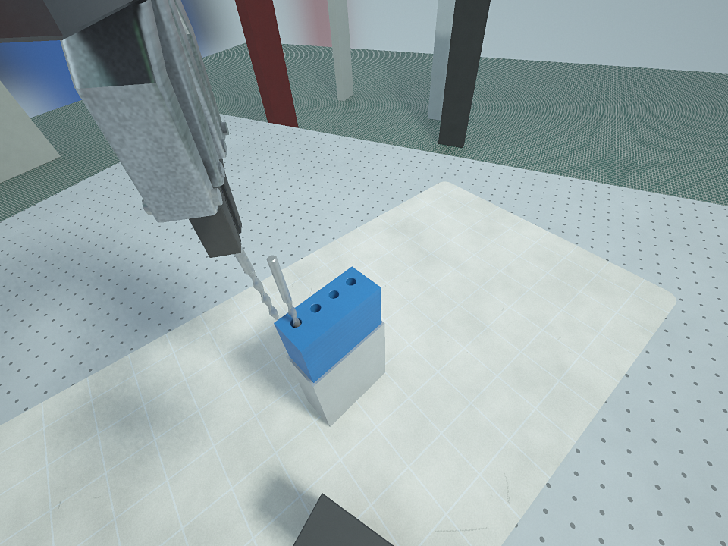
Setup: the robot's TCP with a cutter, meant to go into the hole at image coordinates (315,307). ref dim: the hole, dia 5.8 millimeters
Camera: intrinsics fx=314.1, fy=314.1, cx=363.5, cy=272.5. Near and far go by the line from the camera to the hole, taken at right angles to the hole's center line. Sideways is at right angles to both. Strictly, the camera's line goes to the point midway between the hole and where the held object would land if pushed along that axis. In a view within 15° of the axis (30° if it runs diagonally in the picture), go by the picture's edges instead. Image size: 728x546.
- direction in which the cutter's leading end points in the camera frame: [0.13, 0.69, 0.72]
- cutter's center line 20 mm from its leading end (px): (261, 292)
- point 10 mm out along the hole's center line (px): (312, 296)
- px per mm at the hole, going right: 1.9
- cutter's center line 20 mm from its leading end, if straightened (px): (264, 293)

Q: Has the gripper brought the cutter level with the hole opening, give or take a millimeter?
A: no

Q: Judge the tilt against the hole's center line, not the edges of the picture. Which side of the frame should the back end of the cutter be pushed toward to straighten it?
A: Right
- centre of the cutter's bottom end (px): (276, 317)

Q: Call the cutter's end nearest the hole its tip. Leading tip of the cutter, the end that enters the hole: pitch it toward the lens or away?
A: Away

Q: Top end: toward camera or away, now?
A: away
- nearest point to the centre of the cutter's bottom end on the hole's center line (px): (314, 303)

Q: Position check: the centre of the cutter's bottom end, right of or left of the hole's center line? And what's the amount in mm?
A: 20.7 mm left

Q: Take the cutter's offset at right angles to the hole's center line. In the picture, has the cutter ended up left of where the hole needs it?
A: Yes
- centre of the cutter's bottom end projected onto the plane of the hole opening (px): (278, 322)
